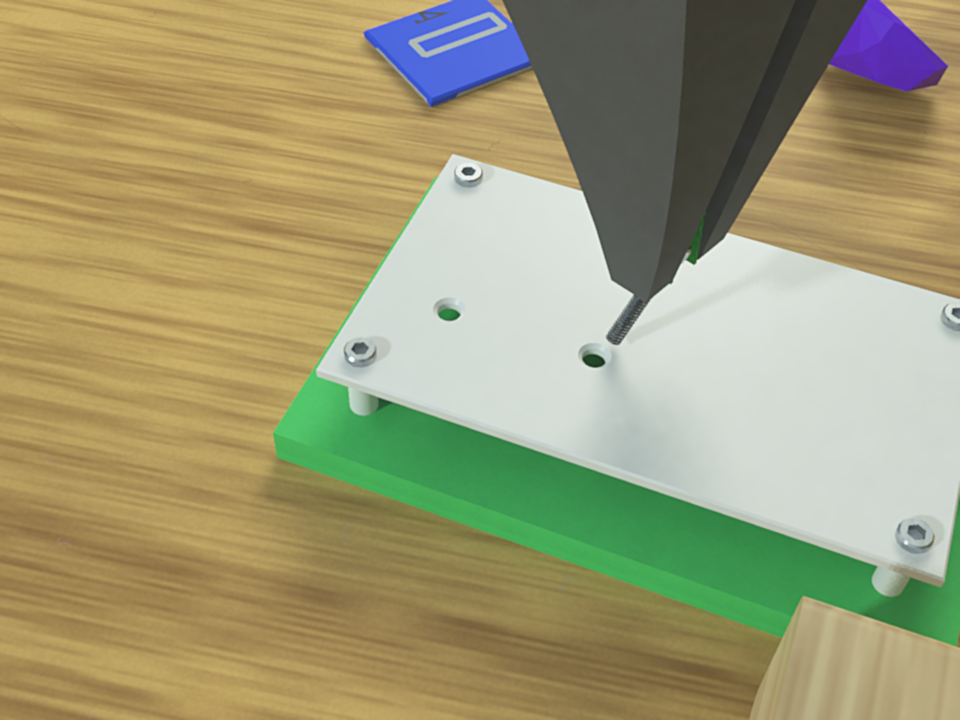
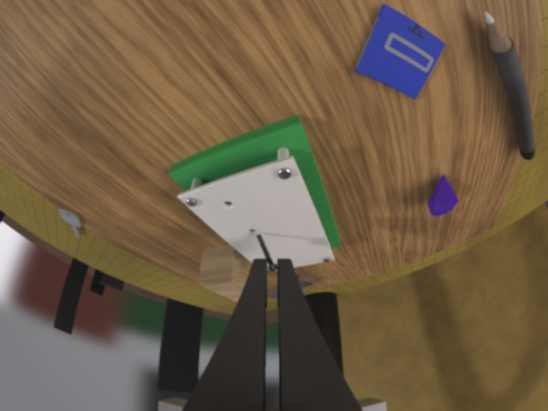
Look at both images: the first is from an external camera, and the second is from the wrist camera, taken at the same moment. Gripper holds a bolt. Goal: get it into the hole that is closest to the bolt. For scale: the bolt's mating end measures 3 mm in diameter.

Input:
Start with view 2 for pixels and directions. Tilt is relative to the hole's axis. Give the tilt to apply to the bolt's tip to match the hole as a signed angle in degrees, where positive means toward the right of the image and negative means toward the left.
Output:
+24°

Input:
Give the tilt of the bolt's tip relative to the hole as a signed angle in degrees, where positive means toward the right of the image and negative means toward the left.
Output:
-24°

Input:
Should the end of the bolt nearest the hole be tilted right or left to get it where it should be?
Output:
right

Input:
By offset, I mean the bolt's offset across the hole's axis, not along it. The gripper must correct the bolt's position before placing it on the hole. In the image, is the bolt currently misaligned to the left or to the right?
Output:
To the right

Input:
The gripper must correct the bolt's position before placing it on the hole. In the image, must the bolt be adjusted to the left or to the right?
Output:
To the left

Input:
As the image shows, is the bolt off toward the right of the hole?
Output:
Yes

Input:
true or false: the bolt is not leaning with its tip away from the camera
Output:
true

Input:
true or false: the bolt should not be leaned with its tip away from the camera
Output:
false
